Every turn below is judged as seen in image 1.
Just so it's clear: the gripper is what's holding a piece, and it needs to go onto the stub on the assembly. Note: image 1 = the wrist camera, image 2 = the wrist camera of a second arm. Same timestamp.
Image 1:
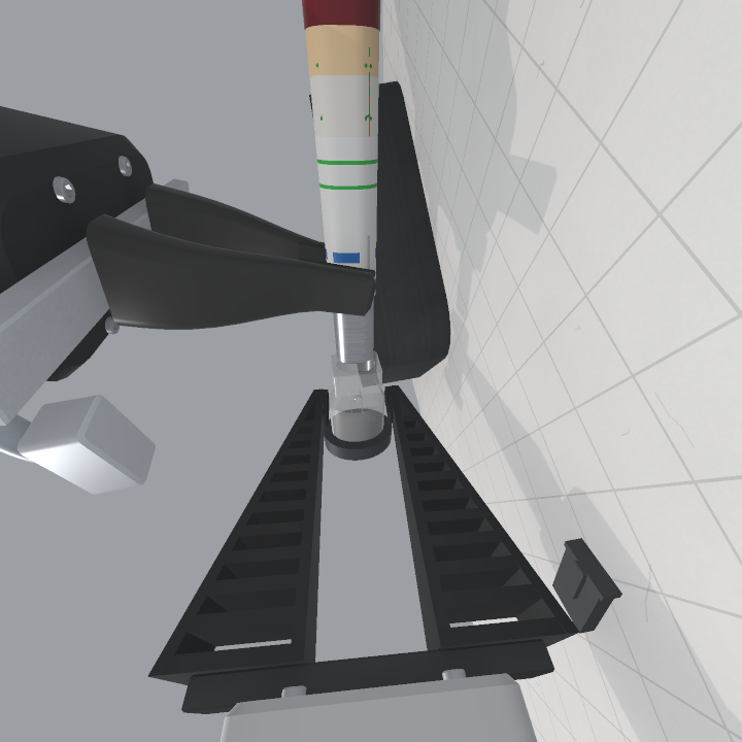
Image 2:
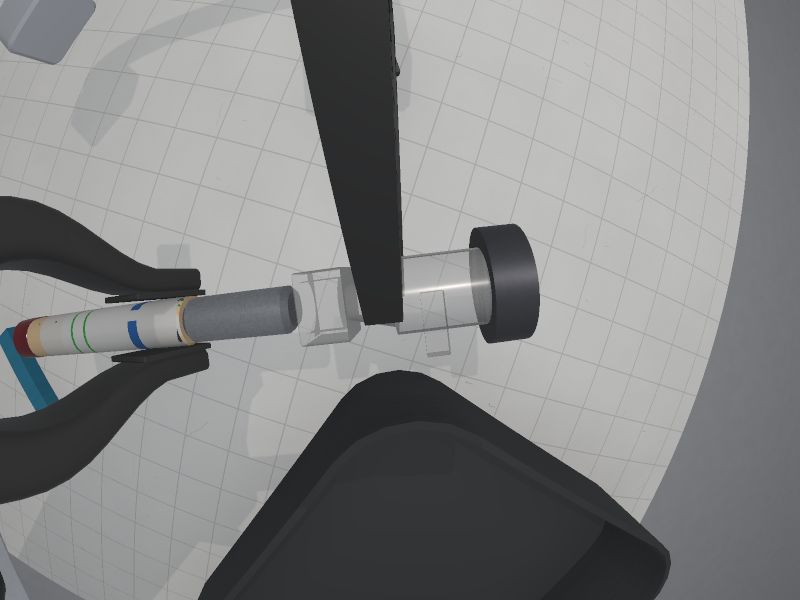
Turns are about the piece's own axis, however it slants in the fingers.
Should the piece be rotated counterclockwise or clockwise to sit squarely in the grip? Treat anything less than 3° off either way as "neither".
clockwise

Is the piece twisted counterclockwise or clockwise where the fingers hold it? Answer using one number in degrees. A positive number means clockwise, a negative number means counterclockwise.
-5
